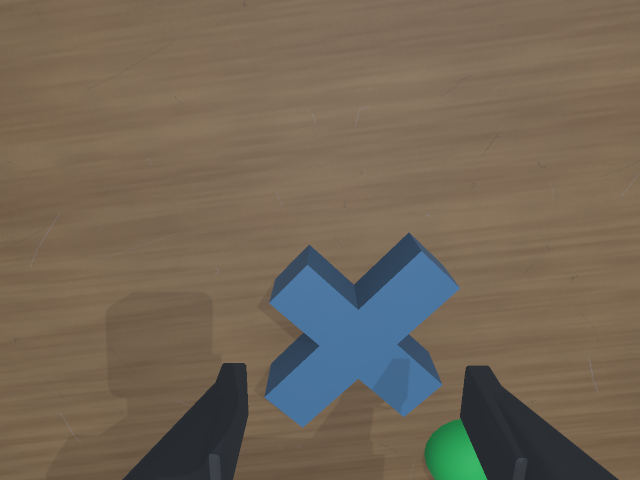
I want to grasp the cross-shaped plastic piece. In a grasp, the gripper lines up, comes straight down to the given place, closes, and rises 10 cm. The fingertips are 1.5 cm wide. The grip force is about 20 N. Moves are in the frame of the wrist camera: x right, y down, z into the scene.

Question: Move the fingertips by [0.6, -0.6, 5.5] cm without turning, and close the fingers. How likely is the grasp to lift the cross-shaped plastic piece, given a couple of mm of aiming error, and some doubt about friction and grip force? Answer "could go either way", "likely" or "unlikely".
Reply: likely

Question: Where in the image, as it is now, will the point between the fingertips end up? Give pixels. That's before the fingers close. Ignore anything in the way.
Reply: [358, 330]
